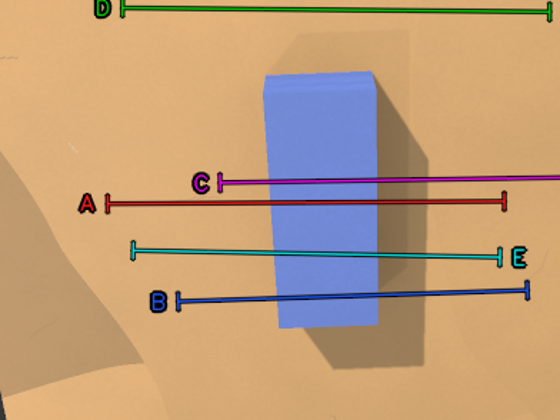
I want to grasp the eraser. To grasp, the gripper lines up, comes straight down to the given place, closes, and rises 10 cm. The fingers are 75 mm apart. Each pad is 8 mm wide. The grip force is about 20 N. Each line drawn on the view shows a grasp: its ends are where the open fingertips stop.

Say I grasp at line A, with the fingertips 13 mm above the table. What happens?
The fingers miss it, and close on air.
